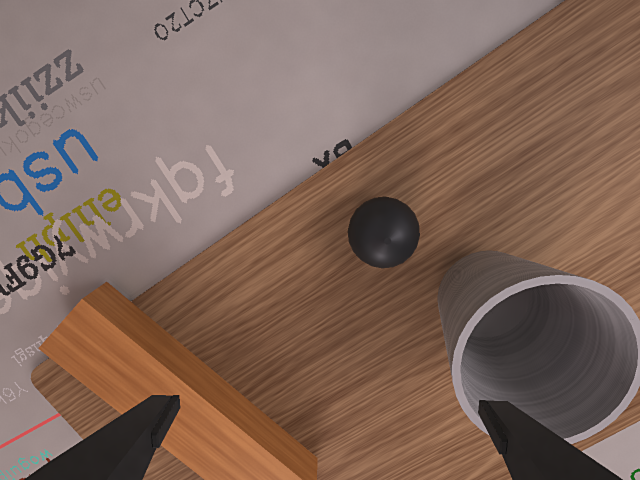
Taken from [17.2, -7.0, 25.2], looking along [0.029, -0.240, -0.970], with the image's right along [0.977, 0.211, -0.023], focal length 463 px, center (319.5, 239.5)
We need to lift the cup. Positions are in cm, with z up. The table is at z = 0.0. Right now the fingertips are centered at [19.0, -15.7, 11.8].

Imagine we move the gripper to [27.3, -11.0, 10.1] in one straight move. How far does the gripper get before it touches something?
All the way

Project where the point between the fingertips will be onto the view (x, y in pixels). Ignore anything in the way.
[592, 305]

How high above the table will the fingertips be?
10.1 cm
